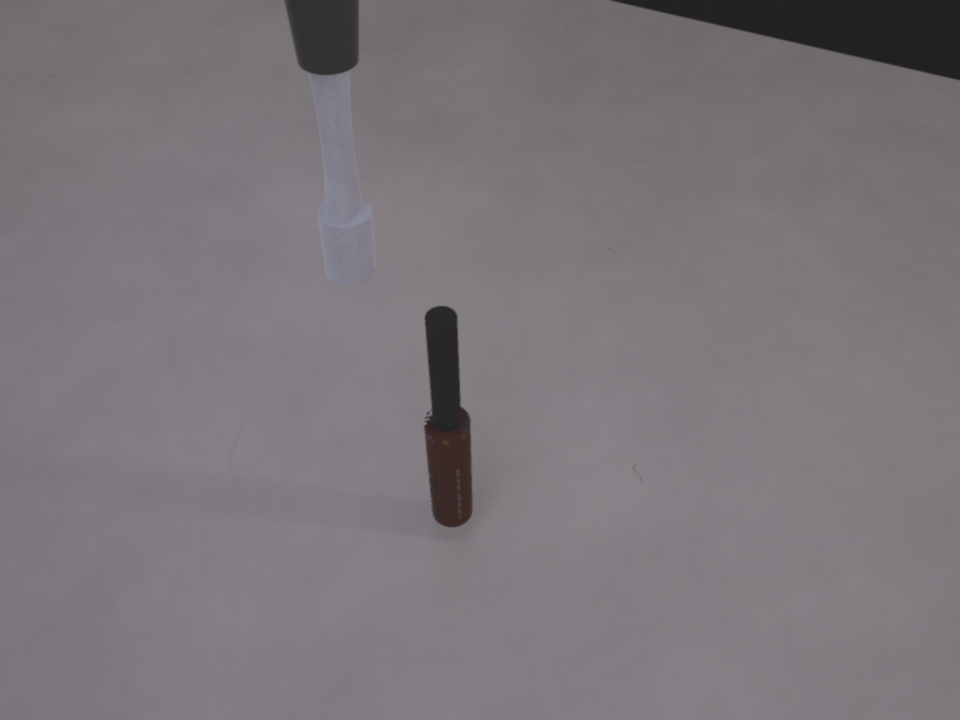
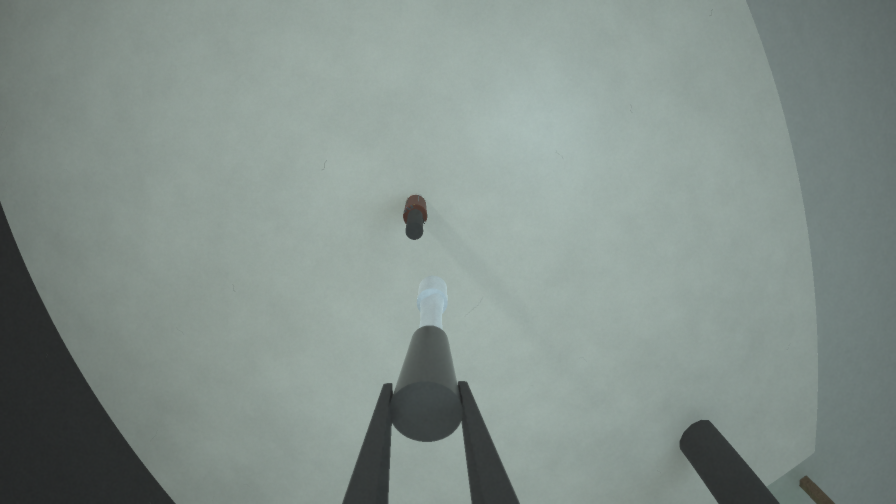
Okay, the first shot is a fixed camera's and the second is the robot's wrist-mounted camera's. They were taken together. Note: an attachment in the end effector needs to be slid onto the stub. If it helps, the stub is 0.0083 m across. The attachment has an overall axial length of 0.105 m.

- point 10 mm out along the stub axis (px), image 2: (414, 235)
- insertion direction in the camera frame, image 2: [-0.06, -0.24, 0.97]
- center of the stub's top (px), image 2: (414, 231)
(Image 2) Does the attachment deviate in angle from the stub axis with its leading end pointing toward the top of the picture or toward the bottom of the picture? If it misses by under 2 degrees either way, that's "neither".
neither
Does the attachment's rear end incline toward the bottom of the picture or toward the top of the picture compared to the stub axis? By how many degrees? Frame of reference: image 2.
0 degrees
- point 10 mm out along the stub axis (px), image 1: (439, 289)
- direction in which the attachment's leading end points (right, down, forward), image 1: [-0.03, 0.67, 0.74]
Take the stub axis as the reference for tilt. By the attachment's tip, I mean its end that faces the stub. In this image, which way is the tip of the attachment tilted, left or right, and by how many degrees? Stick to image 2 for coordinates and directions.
Right, 3 degrees
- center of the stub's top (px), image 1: (441, 317)
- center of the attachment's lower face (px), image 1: (350, 269)
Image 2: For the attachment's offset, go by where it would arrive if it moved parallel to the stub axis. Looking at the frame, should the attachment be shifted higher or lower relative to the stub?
Higher
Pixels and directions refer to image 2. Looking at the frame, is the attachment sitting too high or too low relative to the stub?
Too low
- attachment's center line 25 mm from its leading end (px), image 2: (431, 307)
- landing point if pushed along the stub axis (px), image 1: (351, 274)
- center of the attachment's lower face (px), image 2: (432, 288)
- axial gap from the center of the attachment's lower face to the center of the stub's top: 2 mm
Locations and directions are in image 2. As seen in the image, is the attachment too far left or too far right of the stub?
Too far right
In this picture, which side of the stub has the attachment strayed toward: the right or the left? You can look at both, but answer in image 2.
It has strayed toward the right.
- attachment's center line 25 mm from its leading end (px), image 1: (342, 192)
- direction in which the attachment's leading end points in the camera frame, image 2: [-0.01, -0.24, 0.97]
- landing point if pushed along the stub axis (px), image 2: (432, 287)
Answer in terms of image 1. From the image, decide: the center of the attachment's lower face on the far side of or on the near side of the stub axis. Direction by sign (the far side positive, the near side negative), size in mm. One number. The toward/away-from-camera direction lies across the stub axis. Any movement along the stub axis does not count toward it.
19
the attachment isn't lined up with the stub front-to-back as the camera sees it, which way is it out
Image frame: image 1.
back, away from the camera
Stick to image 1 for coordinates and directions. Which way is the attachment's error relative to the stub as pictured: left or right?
Left
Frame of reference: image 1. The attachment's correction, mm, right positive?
22 mm
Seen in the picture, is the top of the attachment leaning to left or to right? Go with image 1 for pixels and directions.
right
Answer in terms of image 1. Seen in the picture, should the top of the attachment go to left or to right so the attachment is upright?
left
